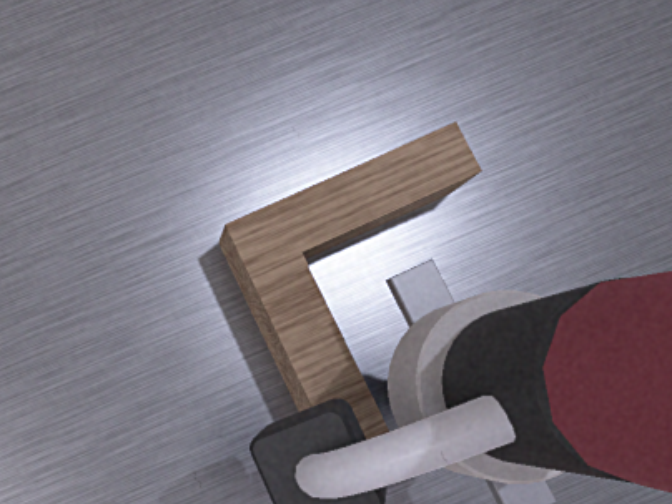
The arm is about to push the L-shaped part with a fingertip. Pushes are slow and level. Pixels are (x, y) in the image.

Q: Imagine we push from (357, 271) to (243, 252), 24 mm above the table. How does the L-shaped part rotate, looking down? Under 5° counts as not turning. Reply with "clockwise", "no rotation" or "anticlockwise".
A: no rotation
